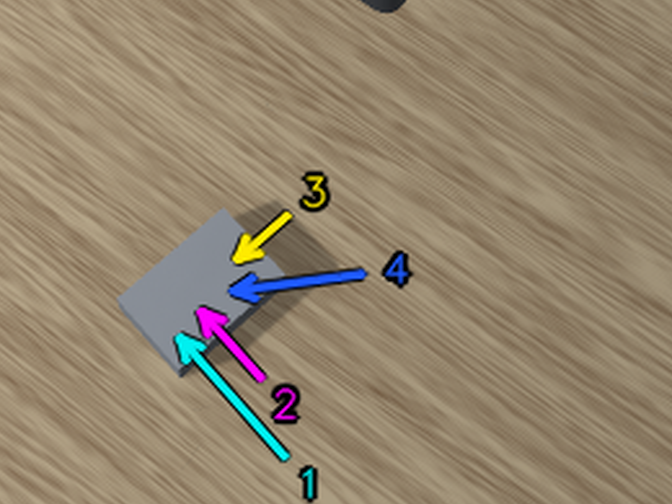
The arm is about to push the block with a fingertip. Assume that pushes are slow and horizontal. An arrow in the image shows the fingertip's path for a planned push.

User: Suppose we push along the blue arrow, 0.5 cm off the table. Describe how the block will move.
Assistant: It slides along with almost no turn.

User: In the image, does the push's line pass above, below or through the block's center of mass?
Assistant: Through it

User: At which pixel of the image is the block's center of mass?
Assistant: (202, 292)

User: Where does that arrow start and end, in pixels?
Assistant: From (361, 274) to (233, 290)
